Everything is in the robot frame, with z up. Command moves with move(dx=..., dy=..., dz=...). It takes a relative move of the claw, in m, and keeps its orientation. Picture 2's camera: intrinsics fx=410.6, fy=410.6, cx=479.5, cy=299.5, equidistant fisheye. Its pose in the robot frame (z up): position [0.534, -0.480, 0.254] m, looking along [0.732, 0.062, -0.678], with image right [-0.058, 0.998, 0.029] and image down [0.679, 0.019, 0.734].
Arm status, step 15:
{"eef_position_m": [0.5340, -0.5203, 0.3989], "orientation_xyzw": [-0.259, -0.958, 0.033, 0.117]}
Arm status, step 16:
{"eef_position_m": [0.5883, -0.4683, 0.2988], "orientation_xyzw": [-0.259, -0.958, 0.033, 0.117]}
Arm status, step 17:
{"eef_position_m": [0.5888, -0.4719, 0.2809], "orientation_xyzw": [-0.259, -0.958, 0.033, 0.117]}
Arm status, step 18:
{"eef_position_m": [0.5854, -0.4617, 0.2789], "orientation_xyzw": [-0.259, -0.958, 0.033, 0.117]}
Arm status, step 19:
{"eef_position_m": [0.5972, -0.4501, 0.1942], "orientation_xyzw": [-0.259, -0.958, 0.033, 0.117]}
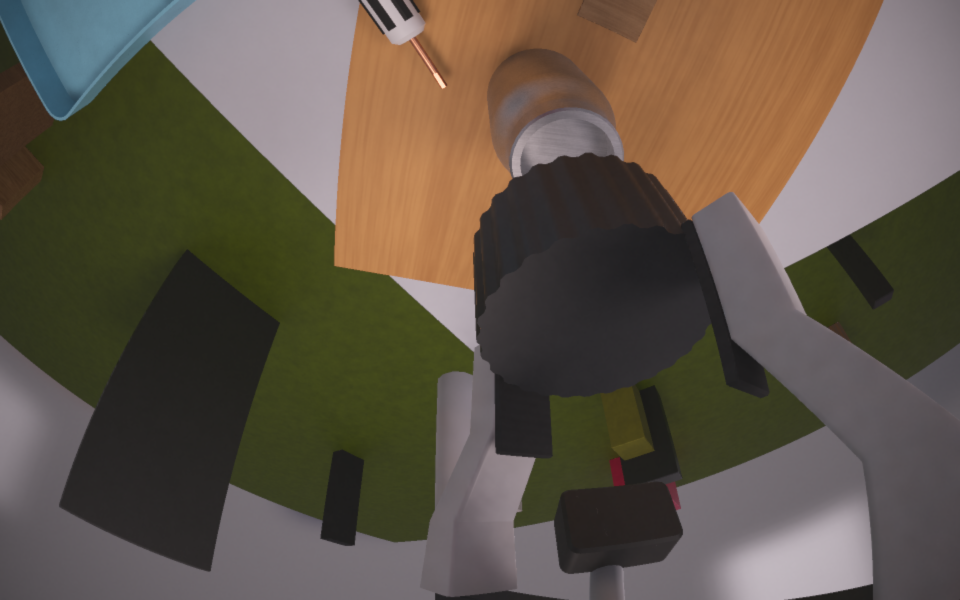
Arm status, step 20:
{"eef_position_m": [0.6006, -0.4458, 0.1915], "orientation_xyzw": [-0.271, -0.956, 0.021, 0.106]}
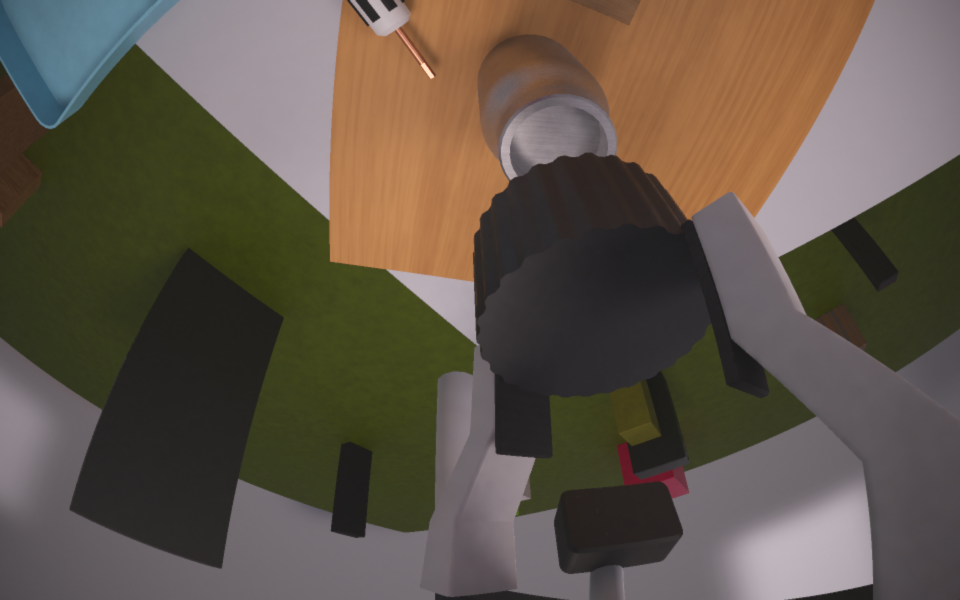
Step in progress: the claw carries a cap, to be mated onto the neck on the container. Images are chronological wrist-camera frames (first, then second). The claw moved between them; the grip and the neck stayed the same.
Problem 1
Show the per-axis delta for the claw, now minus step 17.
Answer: [0.0118, 0.0261, -0.0894]

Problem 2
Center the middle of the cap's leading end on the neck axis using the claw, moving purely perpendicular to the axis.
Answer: move(dx=0.0035, dy=0.0074, dz=0.0000)

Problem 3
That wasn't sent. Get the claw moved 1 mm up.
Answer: move(dx=0.0000, dy=0.0000, dz=0.0010)
